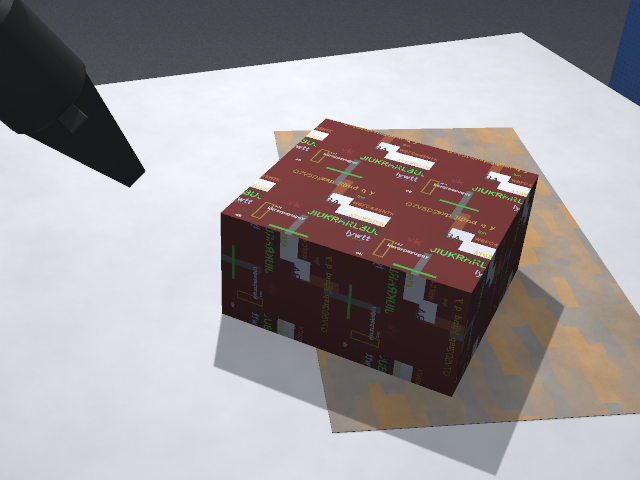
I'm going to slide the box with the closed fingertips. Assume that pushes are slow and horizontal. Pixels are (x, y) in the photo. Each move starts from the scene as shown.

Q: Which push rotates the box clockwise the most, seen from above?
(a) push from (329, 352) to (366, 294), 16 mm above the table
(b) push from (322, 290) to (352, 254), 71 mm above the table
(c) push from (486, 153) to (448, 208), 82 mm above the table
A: (c)
